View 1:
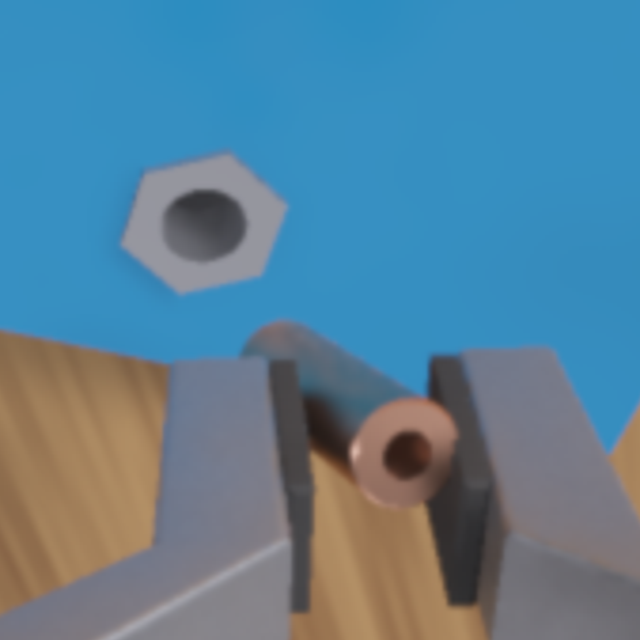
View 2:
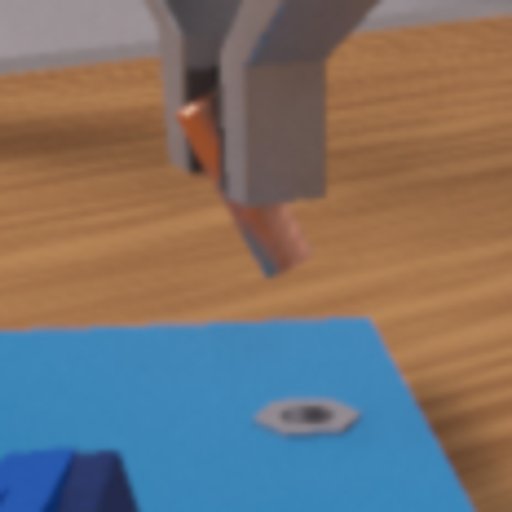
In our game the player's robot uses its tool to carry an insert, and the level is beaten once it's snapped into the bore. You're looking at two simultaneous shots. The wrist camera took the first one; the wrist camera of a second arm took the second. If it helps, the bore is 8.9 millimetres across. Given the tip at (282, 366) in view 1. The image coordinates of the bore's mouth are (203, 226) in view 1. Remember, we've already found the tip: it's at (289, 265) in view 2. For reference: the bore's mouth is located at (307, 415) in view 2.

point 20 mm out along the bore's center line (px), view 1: (214, 344)
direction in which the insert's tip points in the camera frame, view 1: [-0.24, -0.25, 0.94]
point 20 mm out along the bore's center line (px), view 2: (304, 296)
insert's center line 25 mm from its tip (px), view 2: (211, 122)
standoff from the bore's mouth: 23.5 mm
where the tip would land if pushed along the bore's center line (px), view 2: (293, 403)
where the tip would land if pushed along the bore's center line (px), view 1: (262, 225)
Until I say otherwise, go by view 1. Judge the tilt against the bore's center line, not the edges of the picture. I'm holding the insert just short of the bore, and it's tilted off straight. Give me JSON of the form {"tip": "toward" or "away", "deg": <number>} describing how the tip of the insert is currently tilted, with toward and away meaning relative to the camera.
{"tip": "away", "deg": 21.9}
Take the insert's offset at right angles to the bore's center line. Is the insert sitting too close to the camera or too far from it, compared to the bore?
Too far
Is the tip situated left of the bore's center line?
no
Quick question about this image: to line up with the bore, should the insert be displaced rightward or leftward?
It should be displaced leftward.
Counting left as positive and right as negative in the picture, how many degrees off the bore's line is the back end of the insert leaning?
-16.4°
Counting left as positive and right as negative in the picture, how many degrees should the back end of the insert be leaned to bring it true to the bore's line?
16.4°
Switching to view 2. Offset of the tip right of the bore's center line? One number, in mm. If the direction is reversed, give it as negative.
-2.3
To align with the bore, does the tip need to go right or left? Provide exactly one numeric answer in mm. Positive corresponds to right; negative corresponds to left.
2.3
